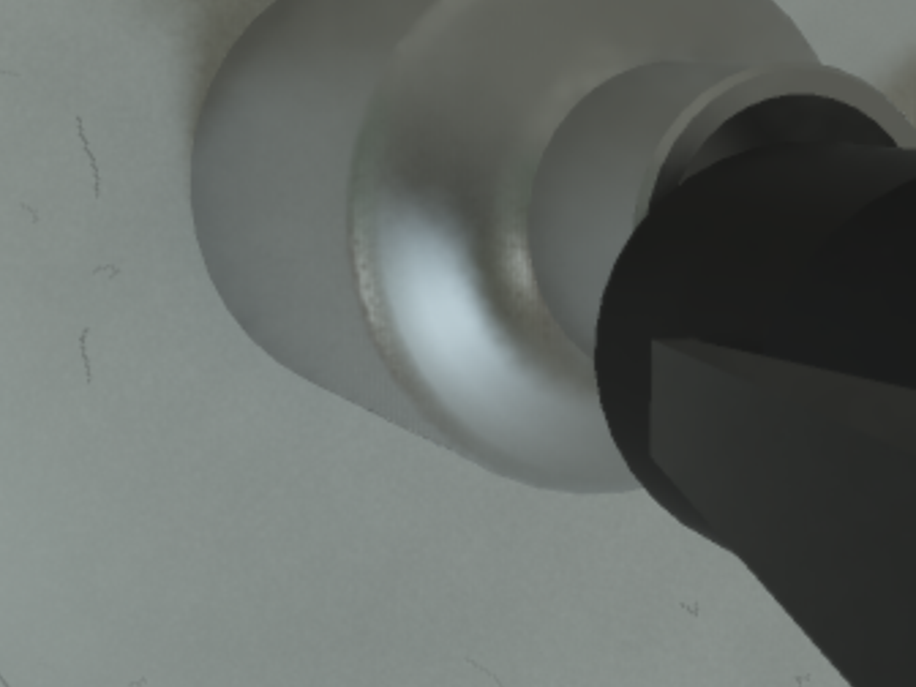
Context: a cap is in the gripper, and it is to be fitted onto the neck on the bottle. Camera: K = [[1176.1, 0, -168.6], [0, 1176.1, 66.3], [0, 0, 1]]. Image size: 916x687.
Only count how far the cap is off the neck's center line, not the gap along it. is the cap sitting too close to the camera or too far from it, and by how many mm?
too close to the camera, 1.2 mm
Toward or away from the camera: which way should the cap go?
Away from the camera
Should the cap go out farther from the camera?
Yes
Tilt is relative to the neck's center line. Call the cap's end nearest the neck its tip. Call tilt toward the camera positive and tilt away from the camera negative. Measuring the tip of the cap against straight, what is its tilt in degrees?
-8.4°
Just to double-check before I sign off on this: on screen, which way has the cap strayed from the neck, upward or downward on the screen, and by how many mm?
Downward, 10.9 mm
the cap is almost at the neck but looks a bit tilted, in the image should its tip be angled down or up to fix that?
its tip should be angled down.
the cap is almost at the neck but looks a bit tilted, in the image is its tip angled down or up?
its tip is angled up.
